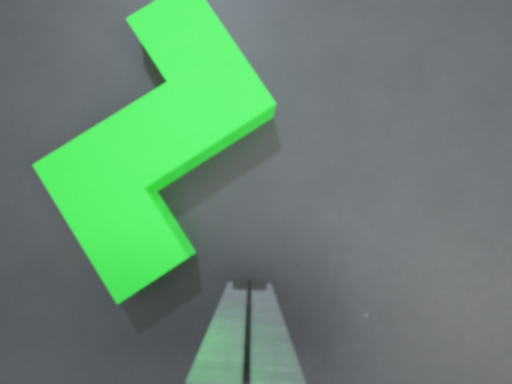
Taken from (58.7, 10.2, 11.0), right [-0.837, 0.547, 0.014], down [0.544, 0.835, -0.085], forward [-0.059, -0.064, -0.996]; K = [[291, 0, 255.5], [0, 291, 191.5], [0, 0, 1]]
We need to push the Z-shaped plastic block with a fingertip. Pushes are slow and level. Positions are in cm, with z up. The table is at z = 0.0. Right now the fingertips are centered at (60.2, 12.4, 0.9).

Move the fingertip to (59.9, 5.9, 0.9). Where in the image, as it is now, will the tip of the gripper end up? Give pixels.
(157, 132)

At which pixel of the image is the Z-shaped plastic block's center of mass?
(162, 139)

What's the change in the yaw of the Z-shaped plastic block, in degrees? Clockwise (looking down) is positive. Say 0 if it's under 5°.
0
